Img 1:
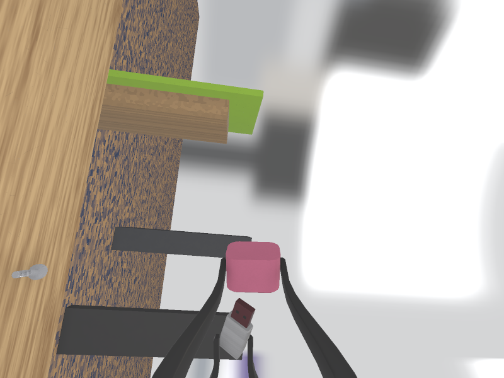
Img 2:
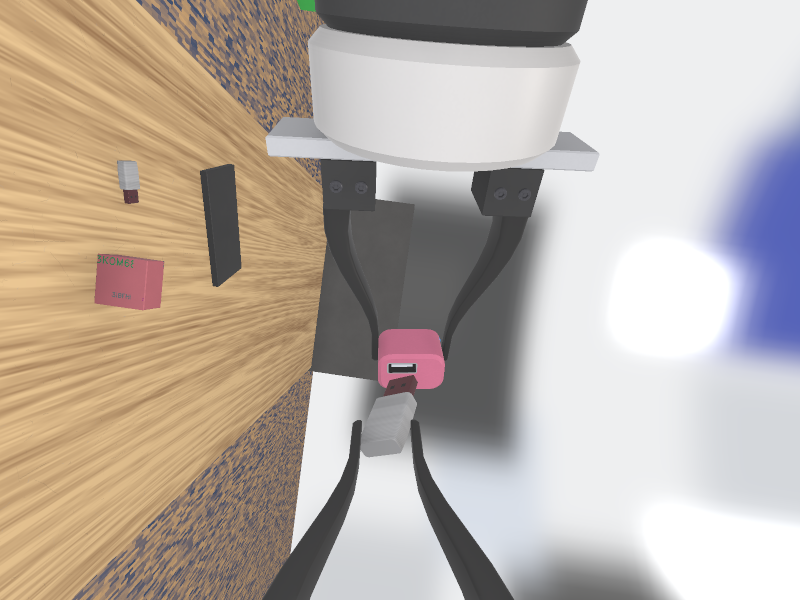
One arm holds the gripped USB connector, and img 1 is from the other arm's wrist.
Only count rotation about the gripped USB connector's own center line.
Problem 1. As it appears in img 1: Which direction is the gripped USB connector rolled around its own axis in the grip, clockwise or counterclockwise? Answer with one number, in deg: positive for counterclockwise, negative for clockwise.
-28
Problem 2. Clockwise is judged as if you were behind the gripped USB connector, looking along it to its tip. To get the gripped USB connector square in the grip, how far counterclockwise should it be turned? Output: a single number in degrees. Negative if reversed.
-28
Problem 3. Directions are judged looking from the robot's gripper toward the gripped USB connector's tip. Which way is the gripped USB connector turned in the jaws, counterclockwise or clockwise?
Counterclockwise
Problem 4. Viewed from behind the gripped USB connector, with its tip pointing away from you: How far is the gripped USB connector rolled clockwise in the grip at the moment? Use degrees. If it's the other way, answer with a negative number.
-28
